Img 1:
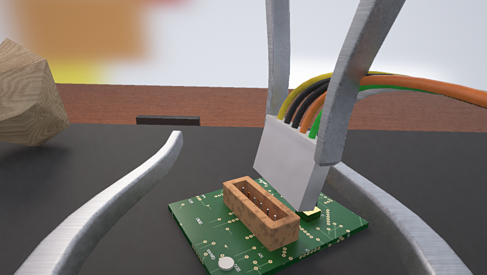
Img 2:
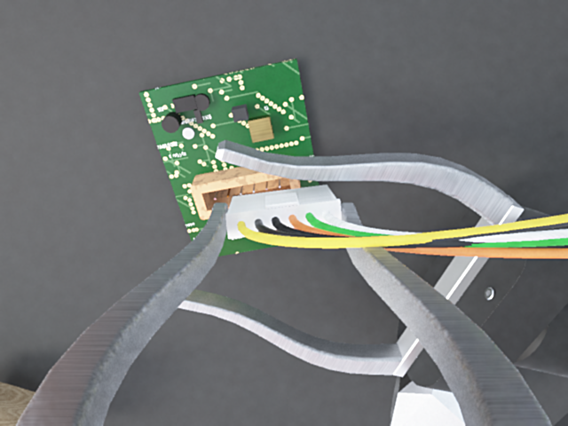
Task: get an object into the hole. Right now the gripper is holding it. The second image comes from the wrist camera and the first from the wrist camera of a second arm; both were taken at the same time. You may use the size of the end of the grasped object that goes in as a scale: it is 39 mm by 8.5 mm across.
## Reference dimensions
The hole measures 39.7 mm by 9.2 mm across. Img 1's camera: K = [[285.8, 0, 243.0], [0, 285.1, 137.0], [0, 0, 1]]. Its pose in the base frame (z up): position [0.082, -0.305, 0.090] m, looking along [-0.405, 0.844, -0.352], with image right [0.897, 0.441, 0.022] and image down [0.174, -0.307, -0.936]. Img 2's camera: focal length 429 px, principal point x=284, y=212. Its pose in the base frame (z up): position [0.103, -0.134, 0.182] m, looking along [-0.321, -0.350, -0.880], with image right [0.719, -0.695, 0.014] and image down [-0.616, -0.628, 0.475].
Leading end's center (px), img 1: x=279, y=187
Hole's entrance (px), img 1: x=257, y=198
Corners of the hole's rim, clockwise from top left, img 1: x=231, y=183, x=245, y=179, x=289, y=215, x=273, y=221
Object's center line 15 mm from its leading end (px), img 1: x=289, y=158
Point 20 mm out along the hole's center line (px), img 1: x=259, y=163
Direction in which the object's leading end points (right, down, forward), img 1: [-0.24, 0.92, 0.29]
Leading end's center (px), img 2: x=281, y=200
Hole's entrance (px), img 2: x=247, y=194
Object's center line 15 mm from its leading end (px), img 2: x=282, y=209
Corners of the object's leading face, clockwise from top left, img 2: x=232, y=196, x=326, y=184, x=328, y=204, x=235, y=216
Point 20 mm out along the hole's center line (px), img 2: x=243, y=215
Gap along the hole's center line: 14.4 mm
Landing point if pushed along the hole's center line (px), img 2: x=280, y=185
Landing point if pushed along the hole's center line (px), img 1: x=277, y=213
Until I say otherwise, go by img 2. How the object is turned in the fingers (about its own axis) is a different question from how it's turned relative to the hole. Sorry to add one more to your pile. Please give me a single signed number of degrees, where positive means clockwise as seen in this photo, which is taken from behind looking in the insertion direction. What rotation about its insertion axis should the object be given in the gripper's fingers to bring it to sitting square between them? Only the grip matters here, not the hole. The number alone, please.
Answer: 6.8
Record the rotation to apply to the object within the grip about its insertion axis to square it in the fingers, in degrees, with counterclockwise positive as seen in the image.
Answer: -6.8°
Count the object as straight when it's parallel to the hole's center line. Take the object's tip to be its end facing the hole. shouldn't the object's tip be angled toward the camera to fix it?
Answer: yes
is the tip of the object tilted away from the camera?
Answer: yes
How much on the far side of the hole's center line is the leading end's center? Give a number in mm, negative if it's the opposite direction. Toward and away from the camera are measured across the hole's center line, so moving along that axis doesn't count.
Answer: -5.3
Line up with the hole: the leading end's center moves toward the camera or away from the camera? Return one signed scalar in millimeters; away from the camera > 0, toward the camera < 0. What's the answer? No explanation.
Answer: 5.3
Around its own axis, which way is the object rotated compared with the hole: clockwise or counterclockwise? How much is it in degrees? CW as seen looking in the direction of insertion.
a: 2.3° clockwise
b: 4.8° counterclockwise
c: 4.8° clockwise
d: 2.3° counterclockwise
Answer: c
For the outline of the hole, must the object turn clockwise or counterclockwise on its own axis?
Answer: Counterclockwise
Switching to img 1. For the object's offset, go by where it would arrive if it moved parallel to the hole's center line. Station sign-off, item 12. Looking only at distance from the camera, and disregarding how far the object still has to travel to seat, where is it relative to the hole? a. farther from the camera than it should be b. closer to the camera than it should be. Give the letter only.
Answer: b
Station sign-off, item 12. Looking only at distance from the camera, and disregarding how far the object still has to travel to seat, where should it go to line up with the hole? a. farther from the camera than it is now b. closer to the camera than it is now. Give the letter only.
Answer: a
